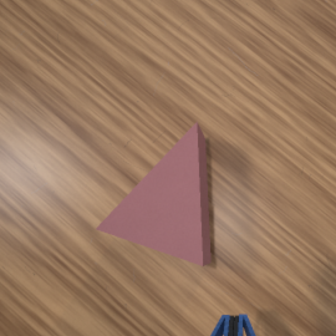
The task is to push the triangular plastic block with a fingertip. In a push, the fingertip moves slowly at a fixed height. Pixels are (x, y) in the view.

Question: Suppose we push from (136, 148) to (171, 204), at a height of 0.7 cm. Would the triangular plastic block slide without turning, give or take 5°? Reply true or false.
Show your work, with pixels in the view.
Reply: In the view, it goes mostly down.
The center of mass is at (172, 207). Projected to the push's height, it's at (176, 208).
The push's line passes through the center of mass.
Pushing down, through the center of mass, slides it with almost no turn.
Answer: true
